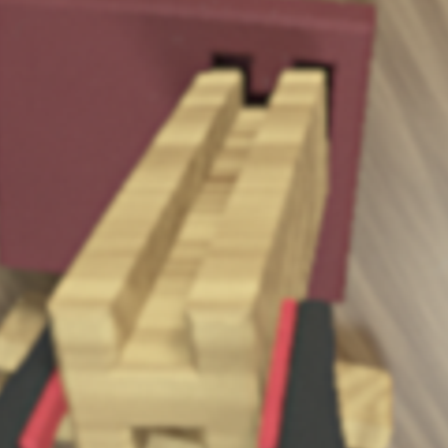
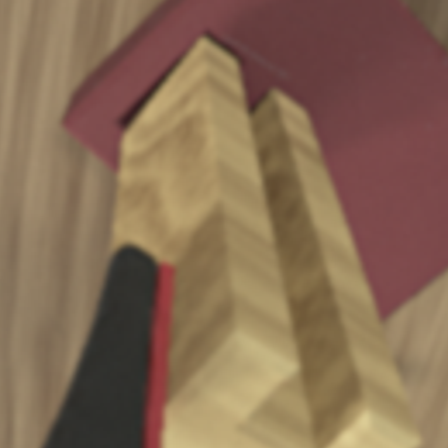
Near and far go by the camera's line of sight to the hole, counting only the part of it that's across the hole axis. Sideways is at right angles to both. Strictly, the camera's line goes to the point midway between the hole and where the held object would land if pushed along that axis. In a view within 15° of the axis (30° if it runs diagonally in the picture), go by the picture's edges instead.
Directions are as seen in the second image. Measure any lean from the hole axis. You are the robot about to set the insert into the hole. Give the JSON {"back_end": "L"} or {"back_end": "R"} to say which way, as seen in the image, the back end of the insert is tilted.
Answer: {"back_end": "R"}

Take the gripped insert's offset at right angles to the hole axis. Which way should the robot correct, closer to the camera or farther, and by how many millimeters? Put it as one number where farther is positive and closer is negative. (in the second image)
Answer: +1 mm

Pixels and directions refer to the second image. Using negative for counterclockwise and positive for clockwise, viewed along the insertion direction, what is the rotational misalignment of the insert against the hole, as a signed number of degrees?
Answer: -7°

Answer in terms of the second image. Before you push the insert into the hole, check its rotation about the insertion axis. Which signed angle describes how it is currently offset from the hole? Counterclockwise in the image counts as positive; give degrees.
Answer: +7°

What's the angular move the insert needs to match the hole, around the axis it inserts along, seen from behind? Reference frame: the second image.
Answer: 7 degrees clockwise
